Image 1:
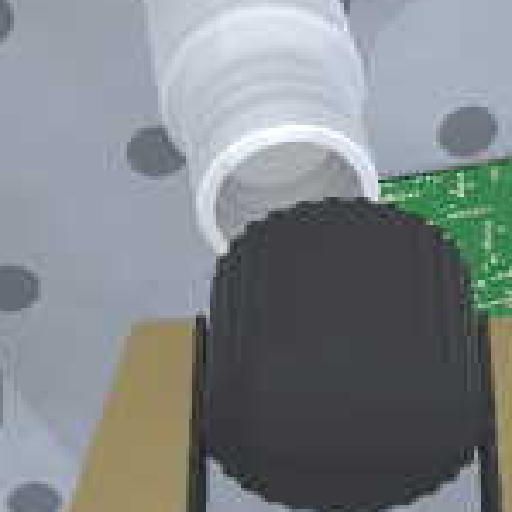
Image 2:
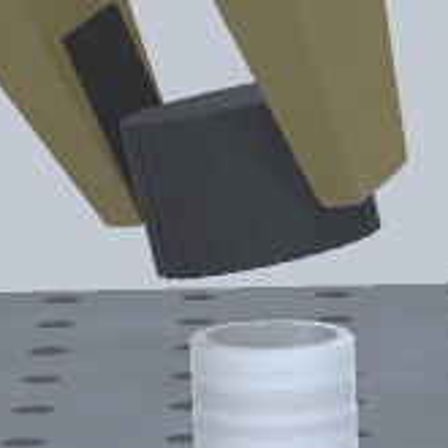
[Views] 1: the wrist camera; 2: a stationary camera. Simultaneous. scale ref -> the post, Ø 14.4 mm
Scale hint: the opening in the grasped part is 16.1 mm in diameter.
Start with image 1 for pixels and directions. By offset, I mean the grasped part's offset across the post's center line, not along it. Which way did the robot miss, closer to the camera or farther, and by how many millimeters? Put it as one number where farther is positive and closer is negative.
+3.2 mm

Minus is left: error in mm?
2.2 mm

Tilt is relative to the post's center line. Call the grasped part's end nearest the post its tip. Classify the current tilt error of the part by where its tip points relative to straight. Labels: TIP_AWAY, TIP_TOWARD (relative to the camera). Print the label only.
TIP_TOWARD

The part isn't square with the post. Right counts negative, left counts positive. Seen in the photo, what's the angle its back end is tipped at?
10.2°

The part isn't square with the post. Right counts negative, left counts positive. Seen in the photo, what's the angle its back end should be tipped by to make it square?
-10.2°

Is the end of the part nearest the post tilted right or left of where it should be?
right
